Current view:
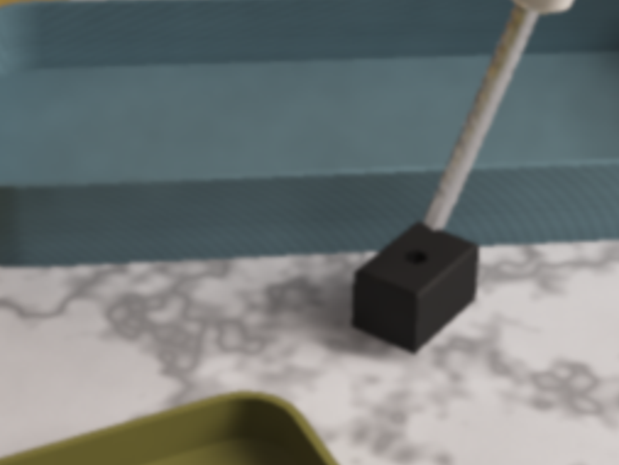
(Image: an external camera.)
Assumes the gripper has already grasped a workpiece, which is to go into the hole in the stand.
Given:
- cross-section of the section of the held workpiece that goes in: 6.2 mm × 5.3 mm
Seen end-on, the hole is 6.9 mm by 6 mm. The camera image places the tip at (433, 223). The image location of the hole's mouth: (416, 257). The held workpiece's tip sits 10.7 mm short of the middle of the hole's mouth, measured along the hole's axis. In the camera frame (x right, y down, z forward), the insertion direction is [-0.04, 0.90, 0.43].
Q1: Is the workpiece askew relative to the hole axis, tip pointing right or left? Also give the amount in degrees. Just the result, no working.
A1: left, 15°
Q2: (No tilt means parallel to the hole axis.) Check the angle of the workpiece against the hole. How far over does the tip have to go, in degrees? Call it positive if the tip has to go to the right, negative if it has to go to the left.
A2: +15°
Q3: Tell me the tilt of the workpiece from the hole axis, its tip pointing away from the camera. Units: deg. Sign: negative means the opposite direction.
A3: 9
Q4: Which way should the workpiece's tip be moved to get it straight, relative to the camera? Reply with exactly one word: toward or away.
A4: toward
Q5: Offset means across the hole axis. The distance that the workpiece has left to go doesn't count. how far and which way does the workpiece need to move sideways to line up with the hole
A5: 4.1 mm left
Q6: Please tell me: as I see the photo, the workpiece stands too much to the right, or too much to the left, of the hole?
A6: Too much to the right
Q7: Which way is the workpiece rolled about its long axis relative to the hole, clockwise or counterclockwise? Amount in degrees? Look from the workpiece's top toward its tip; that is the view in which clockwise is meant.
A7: Hard to tell from this view: somewhere between 31° clockwise and 13° counterclockwise. A closer look or another angle would help.
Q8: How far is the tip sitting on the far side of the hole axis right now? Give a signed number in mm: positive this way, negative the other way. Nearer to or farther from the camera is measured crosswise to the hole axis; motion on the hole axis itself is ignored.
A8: 0.7
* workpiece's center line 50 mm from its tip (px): (495, 81)
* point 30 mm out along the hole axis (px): (421, 160)
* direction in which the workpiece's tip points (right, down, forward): [-0.30, 0.78, 0.55]
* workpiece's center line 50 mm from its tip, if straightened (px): (443, 55)
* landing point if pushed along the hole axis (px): (431, 256)
